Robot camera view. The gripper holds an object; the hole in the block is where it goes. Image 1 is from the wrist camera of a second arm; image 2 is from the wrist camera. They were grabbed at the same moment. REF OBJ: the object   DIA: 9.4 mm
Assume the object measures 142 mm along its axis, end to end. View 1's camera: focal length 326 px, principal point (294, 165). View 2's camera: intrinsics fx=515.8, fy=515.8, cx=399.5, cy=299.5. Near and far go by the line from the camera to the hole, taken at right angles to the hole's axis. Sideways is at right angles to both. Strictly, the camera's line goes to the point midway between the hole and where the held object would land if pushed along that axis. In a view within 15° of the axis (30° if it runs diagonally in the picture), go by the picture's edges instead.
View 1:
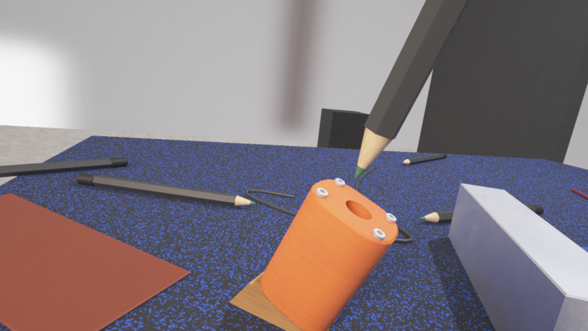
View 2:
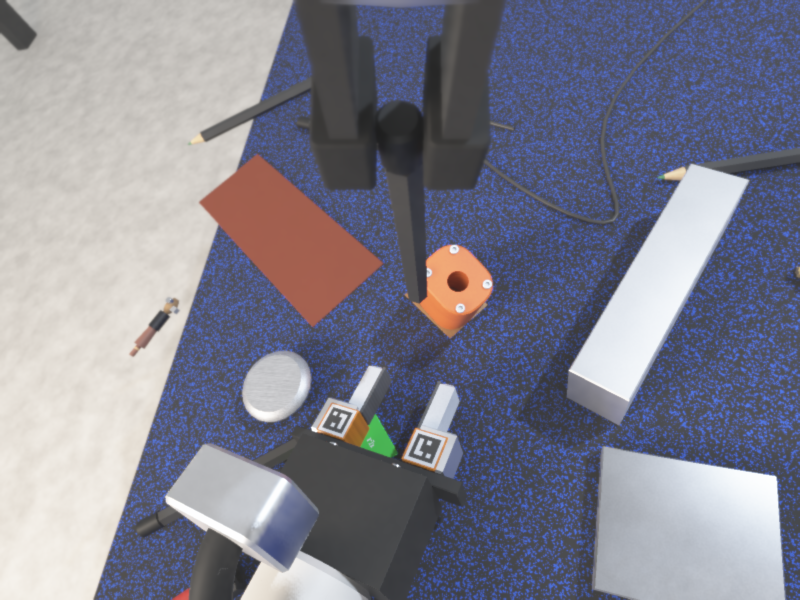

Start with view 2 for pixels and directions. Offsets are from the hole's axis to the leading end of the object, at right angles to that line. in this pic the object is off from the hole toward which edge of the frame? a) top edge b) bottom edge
b
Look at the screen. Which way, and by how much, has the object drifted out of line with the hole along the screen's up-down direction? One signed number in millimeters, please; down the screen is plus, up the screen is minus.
+14.0 mm
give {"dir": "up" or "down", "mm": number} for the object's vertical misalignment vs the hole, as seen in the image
{"dir": "down", "mm": 14.0}
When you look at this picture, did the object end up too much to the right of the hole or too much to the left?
left
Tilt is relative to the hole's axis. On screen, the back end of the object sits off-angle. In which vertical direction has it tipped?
Up
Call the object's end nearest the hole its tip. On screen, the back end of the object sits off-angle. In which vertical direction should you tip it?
Down
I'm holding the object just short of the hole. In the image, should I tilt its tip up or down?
Up
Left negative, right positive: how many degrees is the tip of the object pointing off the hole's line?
3°
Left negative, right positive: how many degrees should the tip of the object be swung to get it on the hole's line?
-3°
